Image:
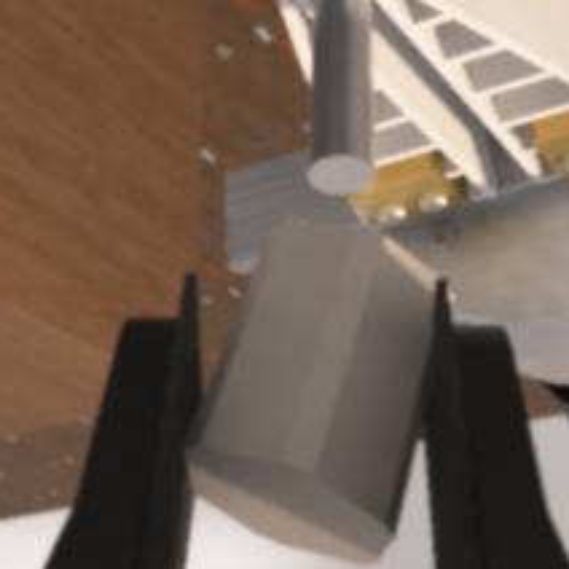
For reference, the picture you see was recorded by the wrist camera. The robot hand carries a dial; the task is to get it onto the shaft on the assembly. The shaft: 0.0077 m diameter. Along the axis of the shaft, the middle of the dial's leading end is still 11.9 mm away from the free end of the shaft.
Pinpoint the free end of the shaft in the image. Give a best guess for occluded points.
[342, 175]
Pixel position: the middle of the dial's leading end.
[355, 276]
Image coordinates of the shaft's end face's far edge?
[342, 195]
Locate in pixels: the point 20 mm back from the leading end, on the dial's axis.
[291, 477]
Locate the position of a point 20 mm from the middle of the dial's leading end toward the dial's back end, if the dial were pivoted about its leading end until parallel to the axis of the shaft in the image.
[358, 488]
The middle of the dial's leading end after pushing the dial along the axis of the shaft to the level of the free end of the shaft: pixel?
[354, 176]
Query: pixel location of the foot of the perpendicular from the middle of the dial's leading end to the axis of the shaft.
[342, 275]
